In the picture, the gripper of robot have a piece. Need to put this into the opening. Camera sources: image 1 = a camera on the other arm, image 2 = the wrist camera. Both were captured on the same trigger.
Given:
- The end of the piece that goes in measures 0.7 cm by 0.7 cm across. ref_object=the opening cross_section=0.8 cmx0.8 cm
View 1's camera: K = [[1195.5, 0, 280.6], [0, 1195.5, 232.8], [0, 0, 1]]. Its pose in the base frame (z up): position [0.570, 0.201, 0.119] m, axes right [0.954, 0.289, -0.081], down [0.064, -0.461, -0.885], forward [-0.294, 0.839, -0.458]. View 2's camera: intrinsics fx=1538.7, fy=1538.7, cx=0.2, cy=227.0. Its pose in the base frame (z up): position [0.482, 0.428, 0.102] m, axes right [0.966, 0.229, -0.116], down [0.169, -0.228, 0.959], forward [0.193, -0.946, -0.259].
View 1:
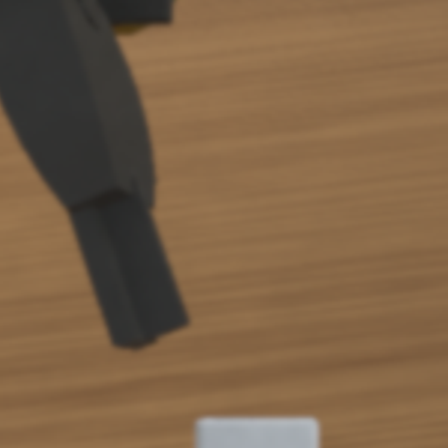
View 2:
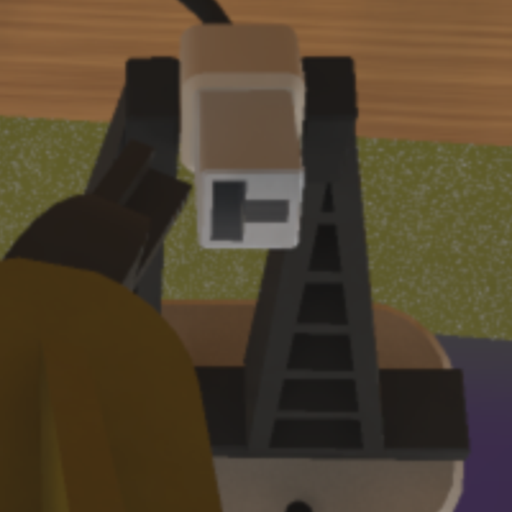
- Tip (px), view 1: (156, 337)
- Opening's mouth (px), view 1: (257, 418)
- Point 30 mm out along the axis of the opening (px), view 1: (257, 93)
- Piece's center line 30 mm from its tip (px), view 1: (63, 67)
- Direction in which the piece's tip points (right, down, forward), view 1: [0.34, 0.92, -0.21]
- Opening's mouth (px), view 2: (250, 211)
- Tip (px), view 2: (157, 179)
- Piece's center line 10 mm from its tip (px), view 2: (121, 233)
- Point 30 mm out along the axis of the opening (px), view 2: (270, 418)
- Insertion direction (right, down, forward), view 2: [0.07, -0.62, 0.78]
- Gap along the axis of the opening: 8 mm
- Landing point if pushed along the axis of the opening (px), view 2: (156, 132)
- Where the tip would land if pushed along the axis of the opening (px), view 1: (155, 418)
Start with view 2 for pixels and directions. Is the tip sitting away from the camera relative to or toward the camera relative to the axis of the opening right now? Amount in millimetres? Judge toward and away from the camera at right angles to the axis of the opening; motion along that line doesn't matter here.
Toward, 11 mm
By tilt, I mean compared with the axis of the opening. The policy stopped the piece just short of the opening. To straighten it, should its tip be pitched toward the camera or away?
Its tip should be pitched toward the camera.
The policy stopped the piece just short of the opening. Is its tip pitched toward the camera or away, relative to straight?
Its tip is pitched away from the camera.
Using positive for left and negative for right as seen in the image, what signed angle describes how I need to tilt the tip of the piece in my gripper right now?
20°
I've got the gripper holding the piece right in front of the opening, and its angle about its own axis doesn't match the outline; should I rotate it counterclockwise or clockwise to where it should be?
Rotate it 13° counterclockwise.
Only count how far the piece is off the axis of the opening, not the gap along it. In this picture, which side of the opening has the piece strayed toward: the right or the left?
It has strayed toward the left.
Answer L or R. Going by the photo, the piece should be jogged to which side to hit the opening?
R
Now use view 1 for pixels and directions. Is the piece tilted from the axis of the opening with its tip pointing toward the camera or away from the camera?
Toward
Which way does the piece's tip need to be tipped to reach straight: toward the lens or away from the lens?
Away from the lens, by 5°.
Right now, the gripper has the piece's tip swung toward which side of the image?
Right
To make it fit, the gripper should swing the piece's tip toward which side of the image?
Left
